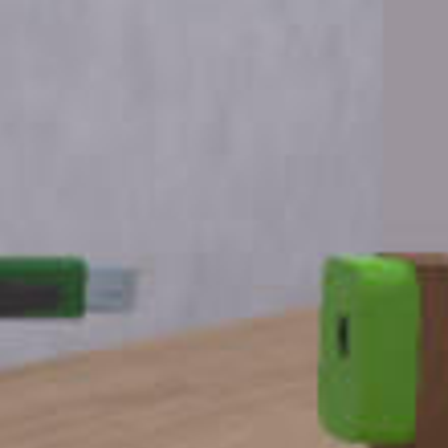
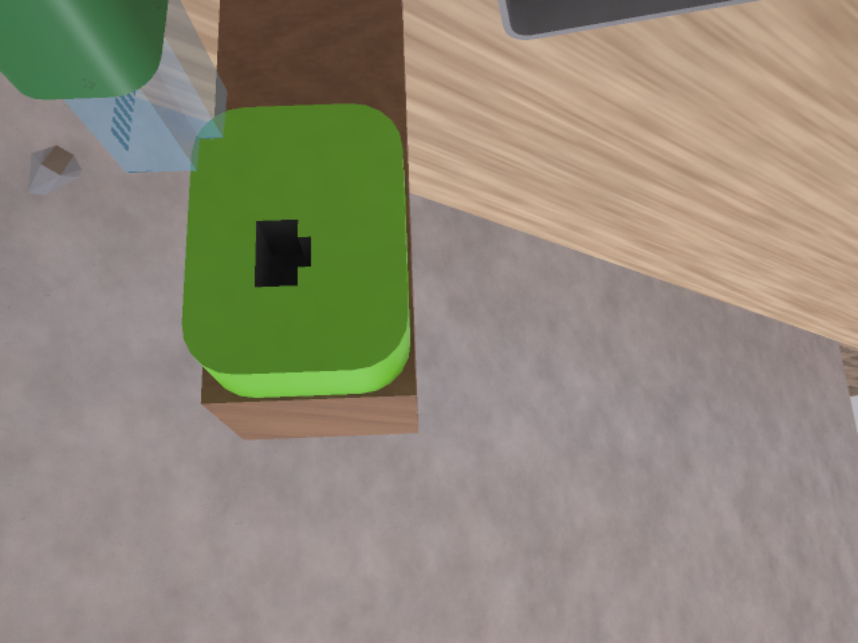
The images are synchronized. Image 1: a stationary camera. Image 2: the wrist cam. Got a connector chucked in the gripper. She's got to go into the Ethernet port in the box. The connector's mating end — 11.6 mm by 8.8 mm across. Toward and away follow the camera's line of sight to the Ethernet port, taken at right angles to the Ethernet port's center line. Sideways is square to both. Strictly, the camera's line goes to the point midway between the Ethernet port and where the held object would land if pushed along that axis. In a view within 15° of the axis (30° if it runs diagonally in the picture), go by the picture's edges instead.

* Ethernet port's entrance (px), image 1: [343, 336]
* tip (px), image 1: [134, 289]
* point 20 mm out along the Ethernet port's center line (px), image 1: [274, 335]
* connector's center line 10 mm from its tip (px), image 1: [98, 288]
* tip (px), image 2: [168, 118]
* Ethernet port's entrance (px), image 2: [276, 252]
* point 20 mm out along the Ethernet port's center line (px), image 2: [252, 198]
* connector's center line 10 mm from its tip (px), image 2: [124, 51]
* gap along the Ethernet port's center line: 60.0 mm
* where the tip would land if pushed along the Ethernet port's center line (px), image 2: [278, 320]
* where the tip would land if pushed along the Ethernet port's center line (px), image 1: [344, 292]
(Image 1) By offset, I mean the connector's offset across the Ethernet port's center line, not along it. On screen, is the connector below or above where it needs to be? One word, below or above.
above
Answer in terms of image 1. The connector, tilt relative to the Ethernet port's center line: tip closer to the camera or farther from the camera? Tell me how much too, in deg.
4° farther
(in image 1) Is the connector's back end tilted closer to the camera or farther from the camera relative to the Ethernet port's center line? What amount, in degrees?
4° closer
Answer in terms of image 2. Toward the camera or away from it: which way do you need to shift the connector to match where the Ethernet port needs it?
Away
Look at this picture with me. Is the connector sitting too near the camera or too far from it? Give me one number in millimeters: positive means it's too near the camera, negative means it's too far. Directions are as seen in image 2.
+11.1 mm
